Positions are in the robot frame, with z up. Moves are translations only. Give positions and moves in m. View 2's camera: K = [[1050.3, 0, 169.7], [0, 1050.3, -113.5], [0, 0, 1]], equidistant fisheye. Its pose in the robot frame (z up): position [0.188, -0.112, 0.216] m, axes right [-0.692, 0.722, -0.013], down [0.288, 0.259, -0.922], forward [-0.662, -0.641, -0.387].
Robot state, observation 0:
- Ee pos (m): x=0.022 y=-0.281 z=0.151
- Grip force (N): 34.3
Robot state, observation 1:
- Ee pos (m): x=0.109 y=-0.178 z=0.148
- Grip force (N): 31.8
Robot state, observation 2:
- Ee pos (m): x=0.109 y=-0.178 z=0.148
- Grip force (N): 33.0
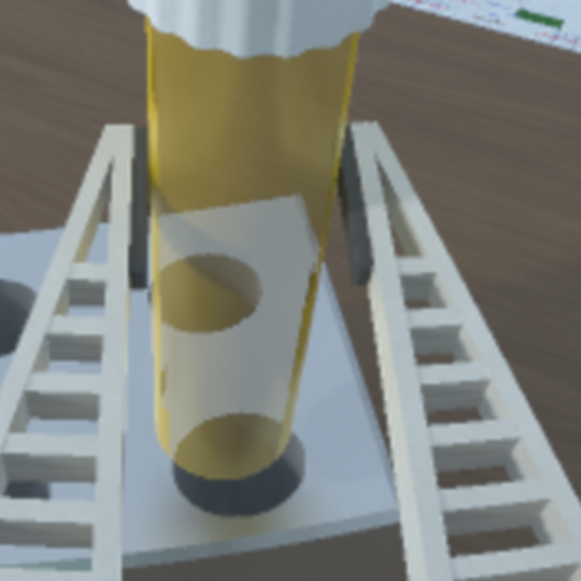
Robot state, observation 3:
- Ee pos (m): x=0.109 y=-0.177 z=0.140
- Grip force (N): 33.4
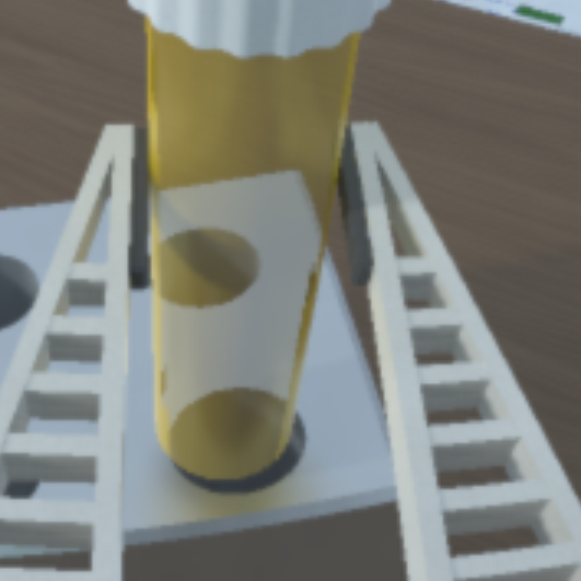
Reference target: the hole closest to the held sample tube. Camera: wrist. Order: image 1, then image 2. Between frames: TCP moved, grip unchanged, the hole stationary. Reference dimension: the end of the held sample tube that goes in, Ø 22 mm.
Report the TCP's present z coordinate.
0.140 m
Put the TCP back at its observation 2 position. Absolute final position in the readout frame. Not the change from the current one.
x=0.109 y=-0.178 z=0.148
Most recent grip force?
33.4 N
